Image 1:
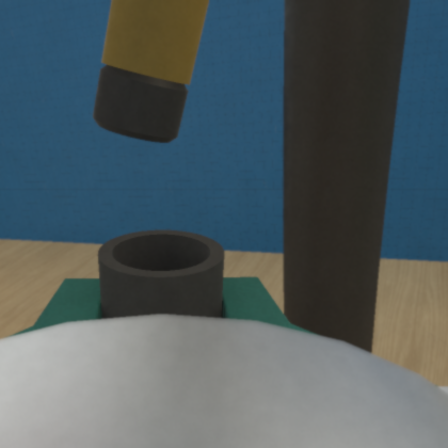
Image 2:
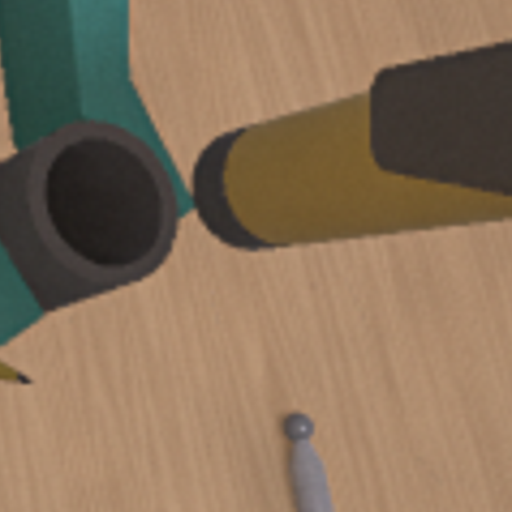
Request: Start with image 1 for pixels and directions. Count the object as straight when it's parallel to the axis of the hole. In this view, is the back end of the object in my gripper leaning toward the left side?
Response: No

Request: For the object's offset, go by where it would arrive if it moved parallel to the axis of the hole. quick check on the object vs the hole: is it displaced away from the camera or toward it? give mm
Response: away from the camera, 6 mm

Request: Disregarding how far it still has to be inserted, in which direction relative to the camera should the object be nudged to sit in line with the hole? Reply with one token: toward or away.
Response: toward

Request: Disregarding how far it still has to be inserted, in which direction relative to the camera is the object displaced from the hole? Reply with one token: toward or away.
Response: away

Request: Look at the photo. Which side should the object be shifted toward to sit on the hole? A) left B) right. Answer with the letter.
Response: B

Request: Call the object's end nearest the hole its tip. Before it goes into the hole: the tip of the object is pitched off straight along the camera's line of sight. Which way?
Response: Toward the lens
